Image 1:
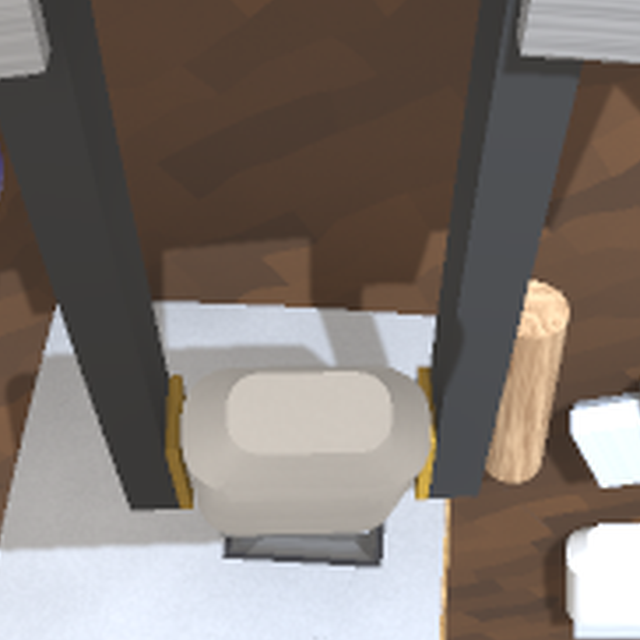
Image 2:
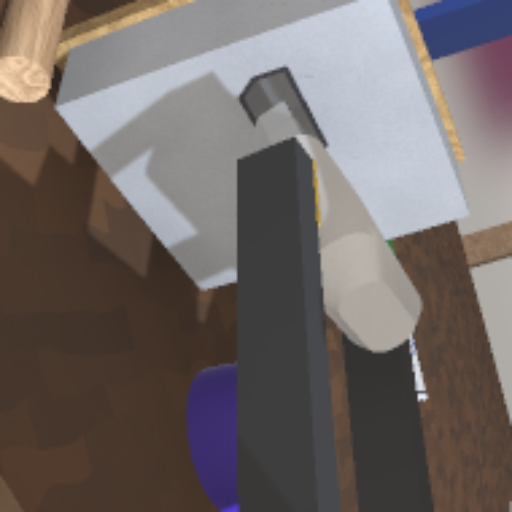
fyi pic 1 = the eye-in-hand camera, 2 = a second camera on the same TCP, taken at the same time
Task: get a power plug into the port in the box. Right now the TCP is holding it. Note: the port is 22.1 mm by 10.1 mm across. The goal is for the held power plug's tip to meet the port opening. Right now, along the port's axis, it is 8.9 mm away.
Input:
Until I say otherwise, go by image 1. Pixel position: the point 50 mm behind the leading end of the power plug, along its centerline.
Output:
(309, 413)
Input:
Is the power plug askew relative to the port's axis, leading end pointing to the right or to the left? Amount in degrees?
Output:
Left, 3°
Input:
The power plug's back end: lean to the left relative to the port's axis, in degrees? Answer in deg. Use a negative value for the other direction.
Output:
-3
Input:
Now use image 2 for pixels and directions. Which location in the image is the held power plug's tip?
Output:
(289, 149)
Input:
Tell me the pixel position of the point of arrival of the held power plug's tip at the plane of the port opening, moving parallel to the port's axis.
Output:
(287, 120)
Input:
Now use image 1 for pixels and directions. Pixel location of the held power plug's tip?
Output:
(293, 503)
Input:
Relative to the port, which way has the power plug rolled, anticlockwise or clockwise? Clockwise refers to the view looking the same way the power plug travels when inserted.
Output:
Anticlockwise
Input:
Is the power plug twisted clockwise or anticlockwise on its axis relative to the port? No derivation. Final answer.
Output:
Anticlockwise
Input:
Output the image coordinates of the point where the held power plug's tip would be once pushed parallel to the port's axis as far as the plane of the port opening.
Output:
(295, 531)
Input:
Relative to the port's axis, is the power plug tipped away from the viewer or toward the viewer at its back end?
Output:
Toward
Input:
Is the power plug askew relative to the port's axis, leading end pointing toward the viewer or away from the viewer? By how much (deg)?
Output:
Away, 18°
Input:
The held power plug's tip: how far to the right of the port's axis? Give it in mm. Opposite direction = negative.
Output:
-1.5
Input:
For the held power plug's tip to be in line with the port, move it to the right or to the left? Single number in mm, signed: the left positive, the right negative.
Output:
-1.5
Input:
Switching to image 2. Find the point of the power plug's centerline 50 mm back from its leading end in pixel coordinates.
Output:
(376, 316)
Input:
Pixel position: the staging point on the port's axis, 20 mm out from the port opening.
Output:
(284, 187)
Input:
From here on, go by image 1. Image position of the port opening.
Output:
(305, 526)
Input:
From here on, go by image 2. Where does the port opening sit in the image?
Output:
(281, 116)
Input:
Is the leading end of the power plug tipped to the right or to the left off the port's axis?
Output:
Left
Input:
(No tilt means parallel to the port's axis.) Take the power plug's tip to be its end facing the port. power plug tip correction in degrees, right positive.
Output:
14
